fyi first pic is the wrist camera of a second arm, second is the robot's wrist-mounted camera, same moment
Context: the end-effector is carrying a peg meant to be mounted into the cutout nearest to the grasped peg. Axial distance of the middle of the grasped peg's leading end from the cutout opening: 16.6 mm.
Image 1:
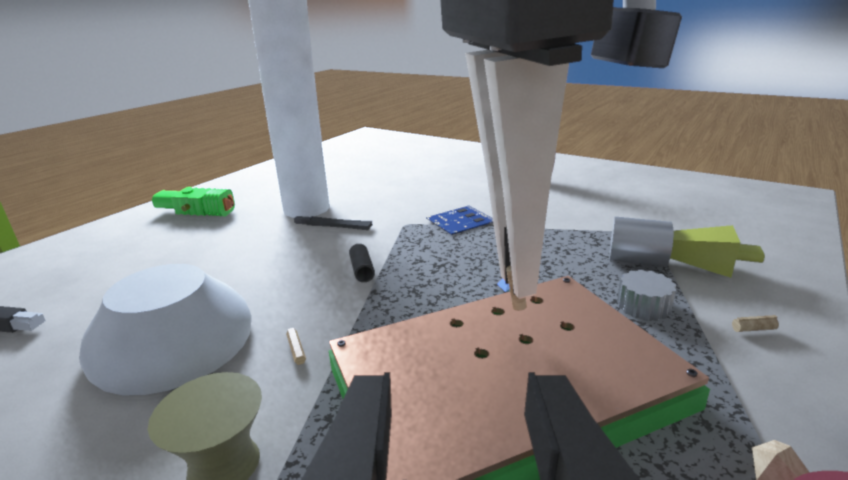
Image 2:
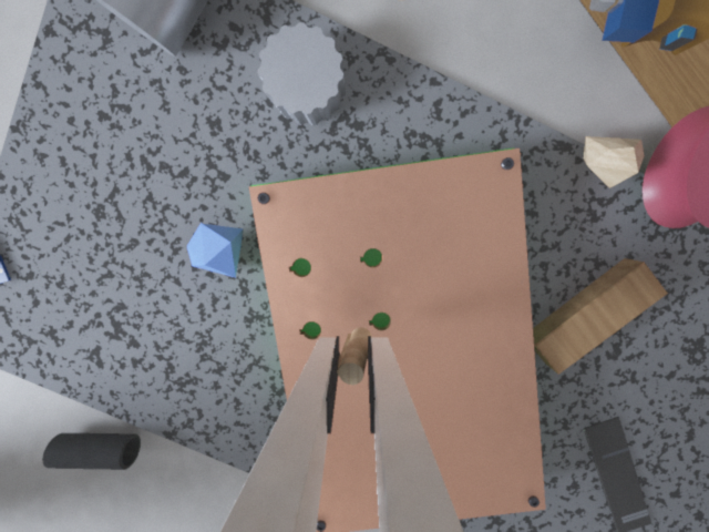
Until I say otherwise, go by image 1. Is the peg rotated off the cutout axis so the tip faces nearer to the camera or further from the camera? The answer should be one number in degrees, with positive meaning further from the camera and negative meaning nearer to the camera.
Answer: -4
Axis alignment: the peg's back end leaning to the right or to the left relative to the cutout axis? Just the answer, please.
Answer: Left
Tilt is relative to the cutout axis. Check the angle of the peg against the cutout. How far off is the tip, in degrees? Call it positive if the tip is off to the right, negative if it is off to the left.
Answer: +10°
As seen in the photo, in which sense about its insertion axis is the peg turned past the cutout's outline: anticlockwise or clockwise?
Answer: clockwise
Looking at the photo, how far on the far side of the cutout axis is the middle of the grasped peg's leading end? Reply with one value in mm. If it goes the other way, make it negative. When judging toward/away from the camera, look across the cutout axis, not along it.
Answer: 7
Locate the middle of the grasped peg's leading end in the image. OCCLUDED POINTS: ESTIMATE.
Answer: (519, 307)
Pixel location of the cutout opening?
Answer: (525, 339)
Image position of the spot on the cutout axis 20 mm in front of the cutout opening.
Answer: (527, 310)
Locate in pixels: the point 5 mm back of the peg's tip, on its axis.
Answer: (518, 299)
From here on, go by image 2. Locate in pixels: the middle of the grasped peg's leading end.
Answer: (361, 336)
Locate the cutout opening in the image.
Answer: (381, 321)
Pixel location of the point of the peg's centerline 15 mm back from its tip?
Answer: (355, 358)
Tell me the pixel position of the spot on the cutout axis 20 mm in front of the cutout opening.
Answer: (384, 338)
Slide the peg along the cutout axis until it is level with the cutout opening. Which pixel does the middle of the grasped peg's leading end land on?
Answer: (362, 322)
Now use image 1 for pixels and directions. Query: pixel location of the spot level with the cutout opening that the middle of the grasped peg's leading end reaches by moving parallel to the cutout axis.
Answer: (518, 331)
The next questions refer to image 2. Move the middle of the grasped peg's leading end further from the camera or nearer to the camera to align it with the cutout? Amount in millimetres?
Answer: 0 mm
